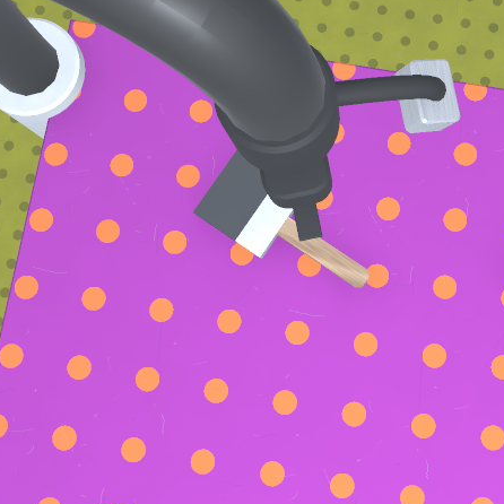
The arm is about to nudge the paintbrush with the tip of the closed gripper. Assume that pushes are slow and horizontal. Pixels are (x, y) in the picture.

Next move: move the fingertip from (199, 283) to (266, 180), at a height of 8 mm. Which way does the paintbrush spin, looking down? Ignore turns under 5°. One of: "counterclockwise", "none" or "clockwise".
clockwise
